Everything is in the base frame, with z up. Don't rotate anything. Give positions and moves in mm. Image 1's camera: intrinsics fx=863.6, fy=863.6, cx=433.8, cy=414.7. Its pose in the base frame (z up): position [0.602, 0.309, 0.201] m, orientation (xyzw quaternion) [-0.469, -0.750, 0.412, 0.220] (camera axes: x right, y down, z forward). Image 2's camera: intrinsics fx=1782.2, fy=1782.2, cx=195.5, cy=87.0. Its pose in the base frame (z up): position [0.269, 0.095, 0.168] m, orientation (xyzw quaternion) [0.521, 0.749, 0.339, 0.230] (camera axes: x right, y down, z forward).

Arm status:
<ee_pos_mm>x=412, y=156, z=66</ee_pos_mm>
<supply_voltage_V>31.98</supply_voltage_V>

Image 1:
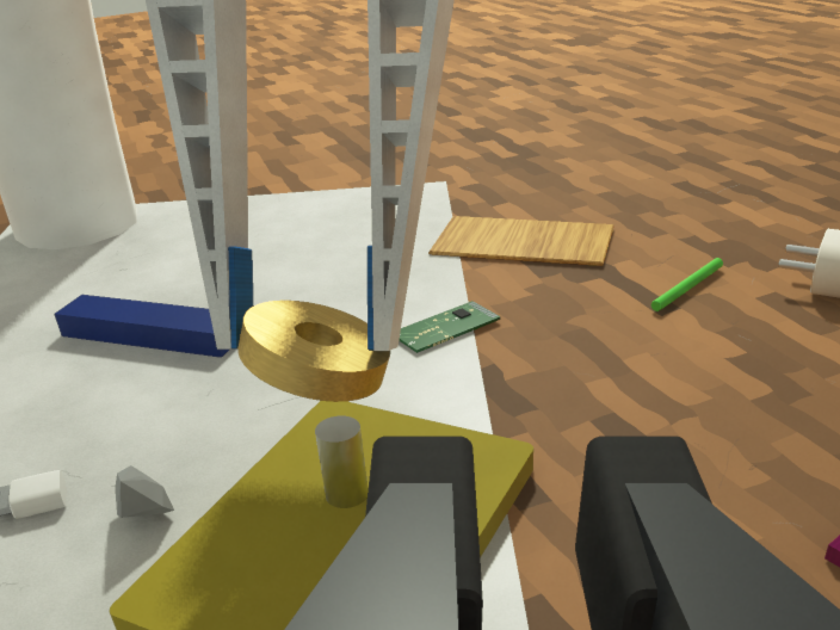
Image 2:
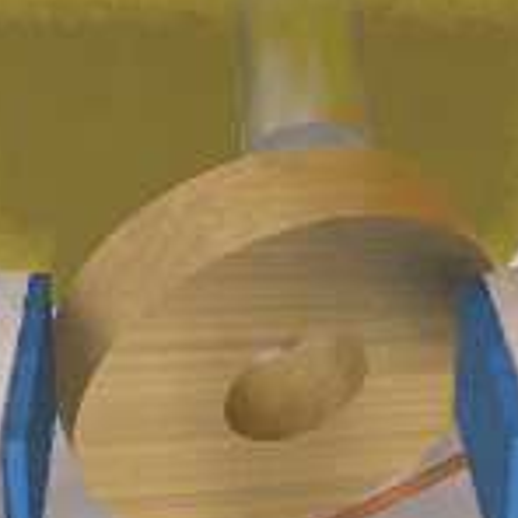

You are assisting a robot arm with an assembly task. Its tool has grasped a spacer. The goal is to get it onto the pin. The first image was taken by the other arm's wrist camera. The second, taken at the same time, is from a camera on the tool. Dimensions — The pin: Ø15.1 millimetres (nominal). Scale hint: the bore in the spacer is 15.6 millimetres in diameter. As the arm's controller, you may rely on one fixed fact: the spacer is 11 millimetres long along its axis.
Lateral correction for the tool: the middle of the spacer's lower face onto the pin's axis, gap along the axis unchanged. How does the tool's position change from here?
x=1, y=7, z=0
